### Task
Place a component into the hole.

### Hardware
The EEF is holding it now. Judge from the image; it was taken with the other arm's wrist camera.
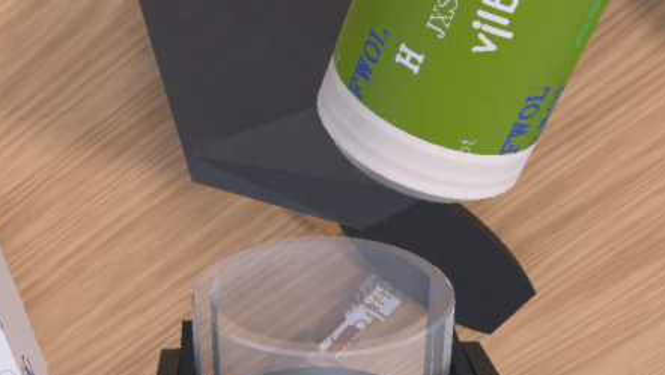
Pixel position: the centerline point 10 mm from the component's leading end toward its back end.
[448, 65]
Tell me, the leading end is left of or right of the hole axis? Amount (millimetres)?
9 mm right
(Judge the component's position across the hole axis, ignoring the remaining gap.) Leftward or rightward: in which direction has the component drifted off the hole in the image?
Rightward
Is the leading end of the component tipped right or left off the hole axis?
left
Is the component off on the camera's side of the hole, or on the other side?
the other side
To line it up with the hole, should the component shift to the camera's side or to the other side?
the camera's side
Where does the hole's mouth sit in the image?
[322, 289]
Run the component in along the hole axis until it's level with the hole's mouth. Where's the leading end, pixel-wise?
[405, 279]
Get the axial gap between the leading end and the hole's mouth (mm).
15
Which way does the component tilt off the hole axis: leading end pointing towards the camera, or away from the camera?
away
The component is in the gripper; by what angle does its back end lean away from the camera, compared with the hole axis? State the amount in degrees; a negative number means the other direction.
-11
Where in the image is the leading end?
[412, 147]
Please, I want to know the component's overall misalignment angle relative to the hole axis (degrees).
21
